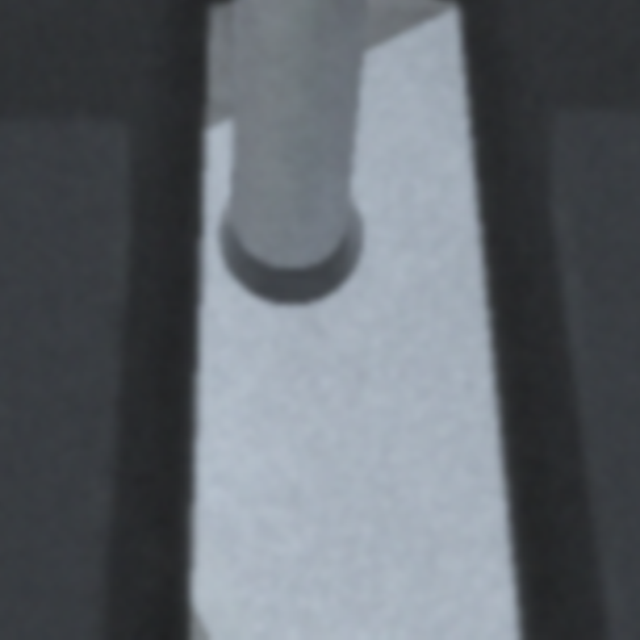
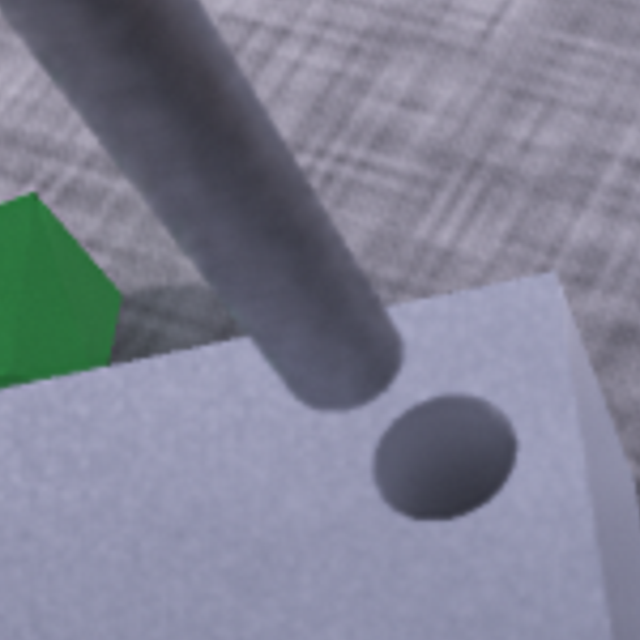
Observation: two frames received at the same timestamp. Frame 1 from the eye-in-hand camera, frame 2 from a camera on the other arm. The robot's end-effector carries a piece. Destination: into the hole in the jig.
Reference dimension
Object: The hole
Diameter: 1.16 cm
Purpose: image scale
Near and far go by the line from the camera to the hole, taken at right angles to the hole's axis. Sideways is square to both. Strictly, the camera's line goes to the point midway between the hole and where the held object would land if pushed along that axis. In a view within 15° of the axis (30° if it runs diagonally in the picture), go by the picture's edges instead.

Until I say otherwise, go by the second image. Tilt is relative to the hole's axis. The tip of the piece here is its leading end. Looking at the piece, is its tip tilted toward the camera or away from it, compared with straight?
away
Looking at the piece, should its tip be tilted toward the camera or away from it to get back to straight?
toward
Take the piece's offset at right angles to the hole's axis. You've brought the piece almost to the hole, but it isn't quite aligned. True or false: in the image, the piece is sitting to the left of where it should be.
True
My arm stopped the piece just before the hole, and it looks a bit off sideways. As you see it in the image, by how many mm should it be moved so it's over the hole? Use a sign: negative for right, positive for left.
-2.7 mm
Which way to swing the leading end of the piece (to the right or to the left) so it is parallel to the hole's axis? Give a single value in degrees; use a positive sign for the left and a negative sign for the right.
1
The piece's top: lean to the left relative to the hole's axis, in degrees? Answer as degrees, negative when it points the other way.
1
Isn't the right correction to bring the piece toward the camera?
Yes
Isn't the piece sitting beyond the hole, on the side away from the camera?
Yes
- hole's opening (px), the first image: (291, 234)
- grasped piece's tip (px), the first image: (289, 211)
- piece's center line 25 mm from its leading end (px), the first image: (298, 47)
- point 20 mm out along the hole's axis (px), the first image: (285, 119)
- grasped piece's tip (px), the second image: (344, 360)
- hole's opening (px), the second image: (445, 456)
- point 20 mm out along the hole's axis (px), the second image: (367, 320)
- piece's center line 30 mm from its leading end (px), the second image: (173, 107)
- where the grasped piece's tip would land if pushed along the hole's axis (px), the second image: (398, 447)
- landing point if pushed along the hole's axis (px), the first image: (292, 283)
